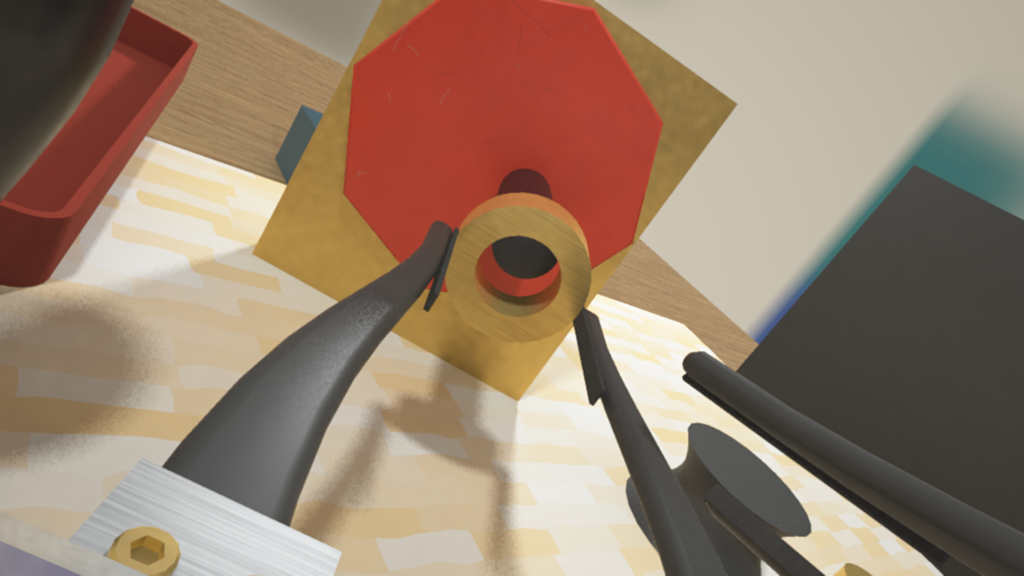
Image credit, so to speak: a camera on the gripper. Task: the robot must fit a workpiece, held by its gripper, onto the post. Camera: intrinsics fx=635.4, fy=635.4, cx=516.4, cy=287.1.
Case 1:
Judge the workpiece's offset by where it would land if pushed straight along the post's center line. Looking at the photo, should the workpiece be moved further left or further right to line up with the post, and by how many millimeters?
Further right, 2 mm

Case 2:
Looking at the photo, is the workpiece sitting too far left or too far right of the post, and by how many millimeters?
Too far left, 2 mm

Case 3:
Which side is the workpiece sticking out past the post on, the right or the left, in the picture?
left

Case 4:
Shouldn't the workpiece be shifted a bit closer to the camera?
Yes

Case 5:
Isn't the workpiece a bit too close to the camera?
No

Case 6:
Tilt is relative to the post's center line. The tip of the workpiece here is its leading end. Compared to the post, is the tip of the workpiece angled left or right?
Right.

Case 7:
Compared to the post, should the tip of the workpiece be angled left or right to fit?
Left.
